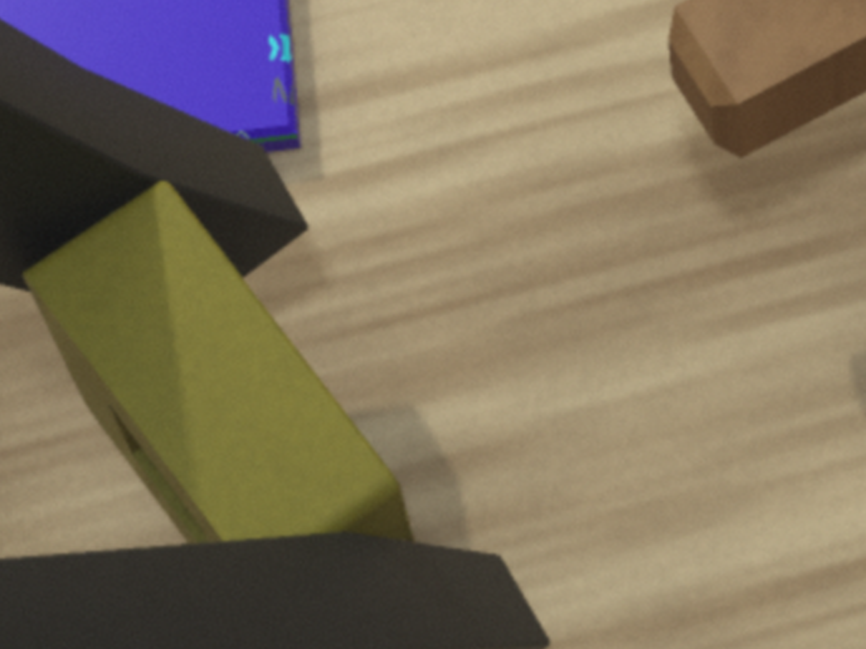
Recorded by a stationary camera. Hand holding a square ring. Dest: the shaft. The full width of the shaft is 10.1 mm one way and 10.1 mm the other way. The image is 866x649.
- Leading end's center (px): [302, 395]
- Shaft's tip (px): [691, 92]
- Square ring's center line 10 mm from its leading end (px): [195, 469]
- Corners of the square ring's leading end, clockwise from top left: [161, 172], [401, 484], [432, 603], [214, 317]
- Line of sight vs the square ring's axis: 83.6 degrees
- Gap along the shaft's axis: 38.8 mm
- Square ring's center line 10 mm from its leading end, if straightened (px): [186, 457]
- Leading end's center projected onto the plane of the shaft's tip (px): [734, 165]
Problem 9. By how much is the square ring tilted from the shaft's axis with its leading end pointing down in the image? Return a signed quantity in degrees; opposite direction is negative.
-6.5
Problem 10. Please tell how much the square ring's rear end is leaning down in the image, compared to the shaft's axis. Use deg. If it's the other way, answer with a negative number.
6.5
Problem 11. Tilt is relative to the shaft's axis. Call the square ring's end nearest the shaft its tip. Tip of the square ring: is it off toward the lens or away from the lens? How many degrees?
Away from the lens, 3.1°
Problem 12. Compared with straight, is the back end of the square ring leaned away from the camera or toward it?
Toward the camera
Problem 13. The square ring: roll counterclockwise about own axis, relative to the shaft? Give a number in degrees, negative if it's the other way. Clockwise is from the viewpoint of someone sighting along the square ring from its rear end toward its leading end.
-2.7
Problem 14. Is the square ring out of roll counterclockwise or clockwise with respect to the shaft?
Clockwise
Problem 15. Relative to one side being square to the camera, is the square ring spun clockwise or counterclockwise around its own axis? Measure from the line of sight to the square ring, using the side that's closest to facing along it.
Counterclockwise
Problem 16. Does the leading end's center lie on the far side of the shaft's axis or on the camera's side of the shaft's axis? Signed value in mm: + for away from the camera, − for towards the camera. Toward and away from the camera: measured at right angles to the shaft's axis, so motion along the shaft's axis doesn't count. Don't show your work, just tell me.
-1.5
